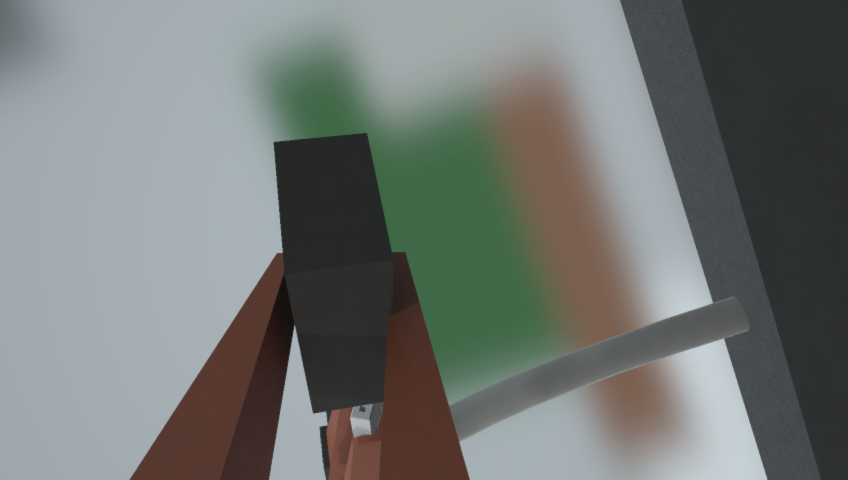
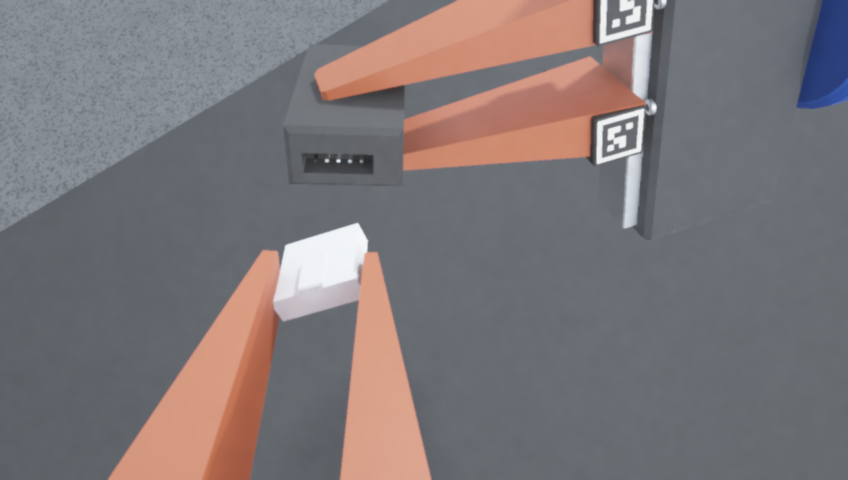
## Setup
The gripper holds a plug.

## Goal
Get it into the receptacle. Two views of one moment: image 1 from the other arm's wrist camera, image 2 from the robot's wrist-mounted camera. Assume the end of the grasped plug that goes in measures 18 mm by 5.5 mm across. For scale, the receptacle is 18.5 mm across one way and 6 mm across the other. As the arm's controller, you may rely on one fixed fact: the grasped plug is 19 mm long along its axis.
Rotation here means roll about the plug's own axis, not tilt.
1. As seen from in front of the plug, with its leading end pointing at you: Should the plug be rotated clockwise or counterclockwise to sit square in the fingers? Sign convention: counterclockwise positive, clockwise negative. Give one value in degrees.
22
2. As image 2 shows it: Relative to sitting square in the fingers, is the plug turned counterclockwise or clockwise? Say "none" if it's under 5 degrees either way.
counterclockwise
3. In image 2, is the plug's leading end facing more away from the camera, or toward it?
away
